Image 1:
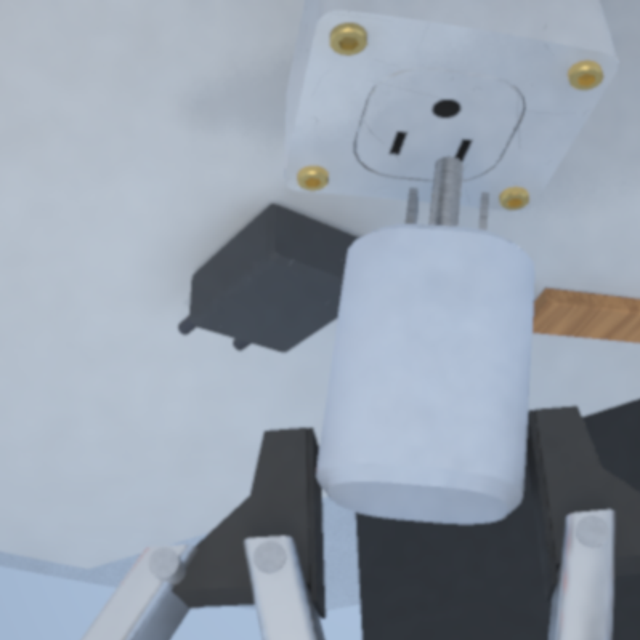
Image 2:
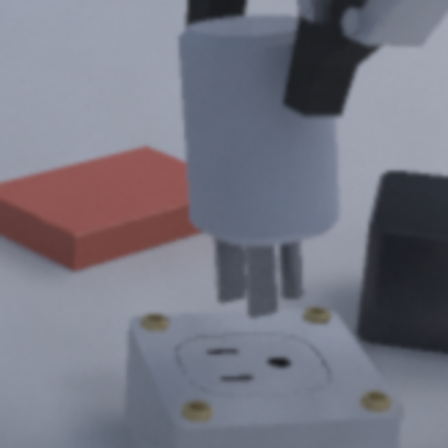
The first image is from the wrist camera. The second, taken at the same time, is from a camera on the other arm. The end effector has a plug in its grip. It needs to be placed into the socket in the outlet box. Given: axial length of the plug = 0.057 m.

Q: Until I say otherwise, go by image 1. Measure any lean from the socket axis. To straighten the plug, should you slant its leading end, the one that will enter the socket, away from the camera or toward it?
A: away
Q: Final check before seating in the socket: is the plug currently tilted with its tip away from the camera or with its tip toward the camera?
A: It is tilted with its tip 2° toward the camera.
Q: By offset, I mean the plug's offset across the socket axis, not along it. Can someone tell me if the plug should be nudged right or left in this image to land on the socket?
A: It should be nudged left.
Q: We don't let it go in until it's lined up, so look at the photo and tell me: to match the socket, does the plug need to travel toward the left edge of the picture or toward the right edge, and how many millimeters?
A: Toward the left edge, 1 mm
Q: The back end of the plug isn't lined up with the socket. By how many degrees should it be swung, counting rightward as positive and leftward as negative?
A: +10°
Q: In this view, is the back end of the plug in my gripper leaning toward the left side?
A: Yes
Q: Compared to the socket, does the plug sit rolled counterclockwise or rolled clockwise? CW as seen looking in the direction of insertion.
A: counterclockwise
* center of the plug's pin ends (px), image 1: (449, 182)
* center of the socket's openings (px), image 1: (437, 129)
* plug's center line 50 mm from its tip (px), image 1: (422, 456)
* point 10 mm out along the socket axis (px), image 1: (442, 170)
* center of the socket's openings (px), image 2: (253, 363)
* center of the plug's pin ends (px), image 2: (268, 303)
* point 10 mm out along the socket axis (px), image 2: (256, 321)
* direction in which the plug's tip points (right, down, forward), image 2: [0.06, 0.93, 0.35]
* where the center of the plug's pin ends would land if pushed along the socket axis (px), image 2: (262, 363)
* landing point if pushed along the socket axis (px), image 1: (442, 122)
